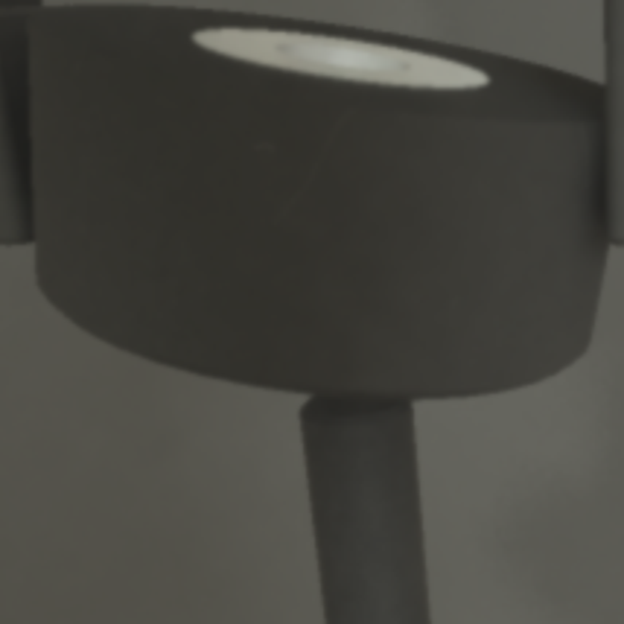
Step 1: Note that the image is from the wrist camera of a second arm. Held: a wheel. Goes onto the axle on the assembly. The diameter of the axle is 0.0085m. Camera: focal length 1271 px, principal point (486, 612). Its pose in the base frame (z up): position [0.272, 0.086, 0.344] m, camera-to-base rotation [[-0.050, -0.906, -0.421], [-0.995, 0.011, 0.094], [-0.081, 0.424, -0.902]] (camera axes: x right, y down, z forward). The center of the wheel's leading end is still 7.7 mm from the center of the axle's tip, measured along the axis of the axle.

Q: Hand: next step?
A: Tilt the wheel's tail end 11.0° left and 4.0° farther from the camera, pivoting on its leading end. Move the wheel 1.6 mm right and 1.7 mm farther from the camera. Then slide it straight on.
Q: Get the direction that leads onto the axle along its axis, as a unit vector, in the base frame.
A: [-1.00, 0.00, -0.04]
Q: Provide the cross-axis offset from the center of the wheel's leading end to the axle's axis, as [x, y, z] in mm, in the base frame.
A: [0.1, -1.2, -2.0]
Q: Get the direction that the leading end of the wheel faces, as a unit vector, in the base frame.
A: [-0.98, 0.20, -0.06]
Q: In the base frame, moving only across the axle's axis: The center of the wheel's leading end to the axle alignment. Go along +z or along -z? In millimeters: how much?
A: 2.0 mm -z
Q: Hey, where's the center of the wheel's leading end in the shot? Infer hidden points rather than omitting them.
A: (322, 303)
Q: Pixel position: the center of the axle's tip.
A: (355, 400)
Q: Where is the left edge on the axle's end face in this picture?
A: (304, 405)
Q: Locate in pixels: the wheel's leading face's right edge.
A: (583, 330)
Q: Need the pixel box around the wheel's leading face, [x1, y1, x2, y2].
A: [37, 229, 588, 405]
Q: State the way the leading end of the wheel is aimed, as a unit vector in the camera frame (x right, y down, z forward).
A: [-0.15, 0.86, 0.49]
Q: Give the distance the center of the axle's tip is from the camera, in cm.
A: 9.6 cm
